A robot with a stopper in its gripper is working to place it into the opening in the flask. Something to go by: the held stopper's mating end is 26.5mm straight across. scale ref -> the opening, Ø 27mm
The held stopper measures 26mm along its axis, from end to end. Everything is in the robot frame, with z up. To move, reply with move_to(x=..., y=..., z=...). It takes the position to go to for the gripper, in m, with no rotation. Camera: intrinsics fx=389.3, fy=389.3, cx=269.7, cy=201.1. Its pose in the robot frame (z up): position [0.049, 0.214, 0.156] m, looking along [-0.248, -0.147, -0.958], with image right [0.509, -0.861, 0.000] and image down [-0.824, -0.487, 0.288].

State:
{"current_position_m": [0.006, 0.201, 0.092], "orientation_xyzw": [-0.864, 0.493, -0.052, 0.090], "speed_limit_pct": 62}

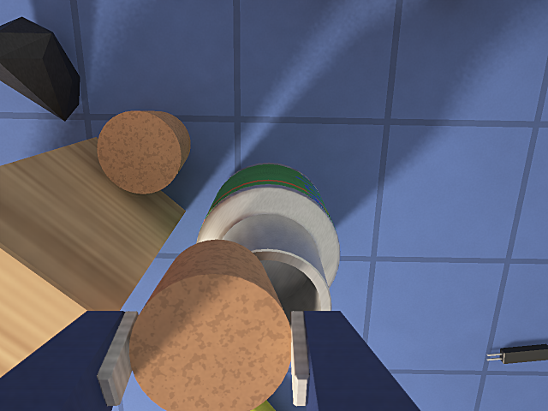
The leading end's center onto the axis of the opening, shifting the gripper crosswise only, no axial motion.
move_to(x=0.006, y=0.187, z=0.092)

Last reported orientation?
[-0.864, 0.493, -0.052, 0.090]
